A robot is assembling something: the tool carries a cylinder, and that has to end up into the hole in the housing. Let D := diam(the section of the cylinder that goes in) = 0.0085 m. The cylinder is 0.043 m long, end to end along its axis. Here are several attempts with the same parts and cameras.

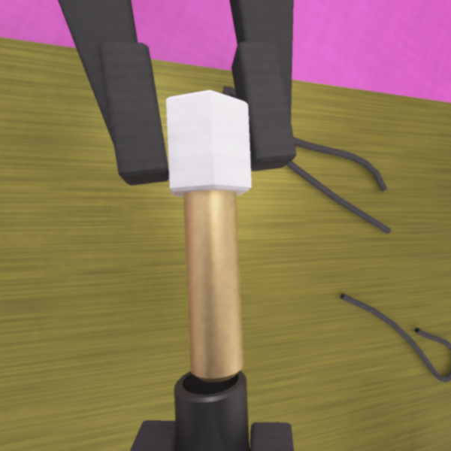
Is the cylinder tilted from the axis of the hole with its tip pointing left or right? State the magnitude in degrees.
0°
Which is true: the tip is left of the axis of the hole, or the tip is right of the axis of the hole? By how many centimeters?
right, 0.11 cm
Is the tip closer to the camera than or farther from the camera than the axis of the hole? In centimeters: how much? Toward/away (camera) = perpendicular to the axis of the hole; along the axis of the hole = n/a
farther, 0.07 cm
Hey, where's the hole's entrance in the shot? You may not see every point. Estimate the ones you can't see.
[210, 379]
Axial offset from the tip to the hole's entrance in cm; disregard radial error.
0.07 cm

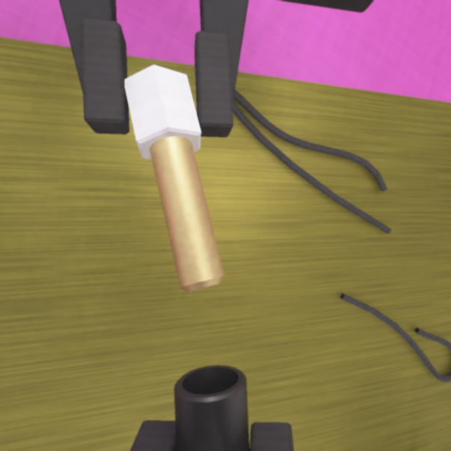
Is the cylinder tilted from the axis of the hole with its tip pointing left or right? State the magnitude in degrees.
right, 11°
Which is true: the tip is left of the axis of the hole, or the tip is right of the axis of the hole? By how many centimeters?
left, 0.05 cm
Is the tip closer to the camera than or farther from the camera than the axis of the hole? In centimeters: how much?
farther, 0.93 cm
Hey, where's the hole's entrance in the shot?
[210, 379]
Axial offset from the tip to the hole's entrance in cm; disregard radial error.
1.29 cm

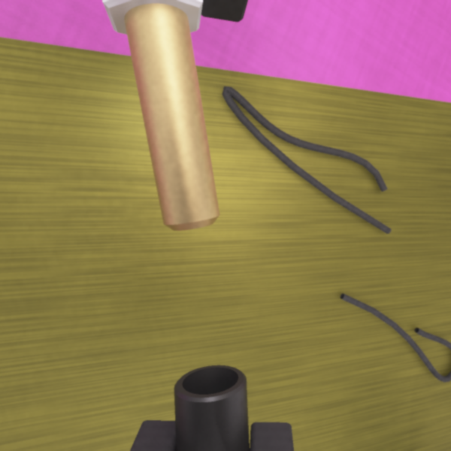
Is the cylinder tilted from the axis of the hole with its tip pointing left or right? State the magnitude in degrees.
right, 7°
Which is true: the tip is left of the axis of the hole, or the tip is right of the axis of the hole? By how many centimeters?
left, 0.17 cm
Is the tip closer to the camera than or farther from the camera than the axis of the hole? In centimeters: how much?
closer, 0.18 cm
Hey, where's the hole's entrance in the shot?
[210, 379]
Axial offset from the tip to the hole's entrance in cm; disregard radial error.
2.44 cm
